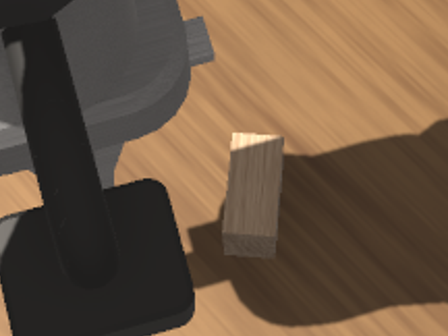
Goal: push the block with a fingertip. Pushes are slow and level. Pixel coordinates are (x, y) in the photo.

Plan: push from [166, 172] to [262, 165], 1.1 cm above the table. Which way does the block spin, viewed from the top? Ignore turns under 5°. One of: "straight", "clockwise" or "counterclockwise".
clockwise

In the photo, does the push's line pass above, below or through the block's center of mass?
Above it

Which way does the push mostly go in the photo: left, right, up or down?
right
